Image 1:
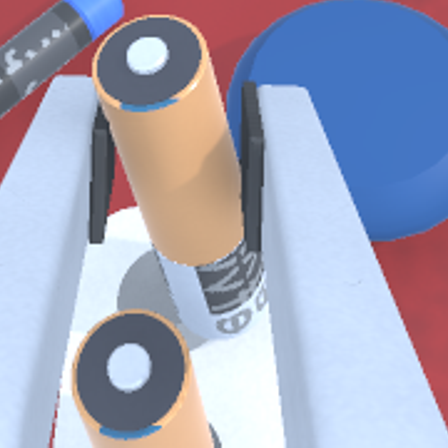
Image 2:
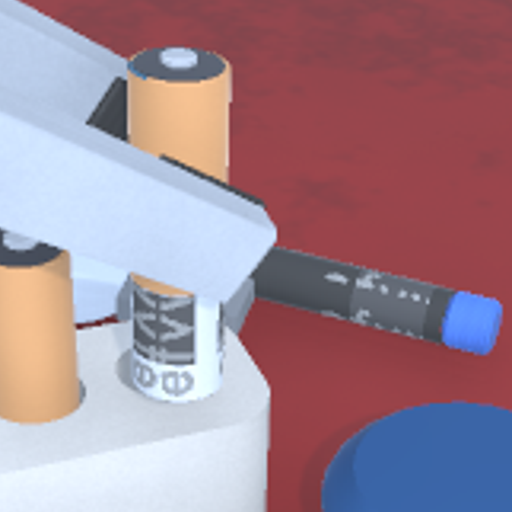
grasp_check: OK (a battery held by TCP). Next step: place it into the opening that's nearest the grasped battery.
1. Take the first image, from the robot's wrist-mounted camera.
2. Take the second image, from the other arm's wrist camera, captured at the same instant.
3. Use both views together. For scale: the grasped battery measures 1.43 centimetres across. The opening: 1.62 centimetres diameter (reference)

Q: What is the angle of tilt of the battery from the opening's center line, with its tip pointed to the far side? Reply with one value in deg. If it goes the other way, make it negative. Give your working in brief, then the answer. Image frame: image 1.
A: If it were straight, the battery would be seen about 28° from end-on
It's seen about 31° from end-on
Its rear end leans 31 - 28 = 3° to the far side, so its tip points to the near side
Answer: -3
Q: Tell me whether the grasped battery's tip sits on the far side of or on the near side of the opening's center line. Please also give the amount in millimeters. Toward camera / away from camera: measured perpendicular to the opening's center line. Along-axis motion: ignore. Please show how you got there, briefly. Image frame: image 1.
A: Image 1: tip at (222, 290), opening at (171, 297)
Image 2: tip at (177, 379), opening at (165, 367)
Let g be the gap along the axis, d the offset away from image 1's camera, and s the offset to the right in image 1
s ≈ 7.3 mm
In image 1 it looks -1.2 mm out along the axis: 0.47 g + 0.88 d - 0.04 s = -1.2
In image 2 it looks -1.8 mm out along the axis: 0.82 g + 0.32 d - 0.47 s = -1.8
Solving: g = 3.0 mm, d = -2.6 mm
Answer: 2.6 mm to the near side
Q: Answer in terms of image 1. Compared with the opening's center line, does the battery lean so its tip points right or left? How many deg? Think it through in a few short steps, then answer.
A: Tip at (222, 290)
50 mm back along its center line: (148, 58)
If it were straight, that would be at (174, 69)
The difference has a component of 22.5 px left
At about 8.41 px/mm, that's 22.5 / 8.41 = 2.7 mm
Its rear end leans asin(2.7 / 50) = 3° that way, so its tip points right
Answer: 3 degrees right
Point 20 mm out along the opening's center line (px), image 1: (151, 221)
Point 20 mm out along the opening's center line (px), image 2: (163, 259)
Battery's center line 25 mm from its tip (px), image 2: (178, 232)
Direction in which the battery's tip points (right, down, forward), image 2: [-0.06, 0.77, 0.63]
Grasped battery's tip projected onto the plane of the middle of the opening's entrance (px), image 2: (177, 394)
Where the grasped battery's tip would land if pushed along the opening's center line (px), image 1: (224, 301)
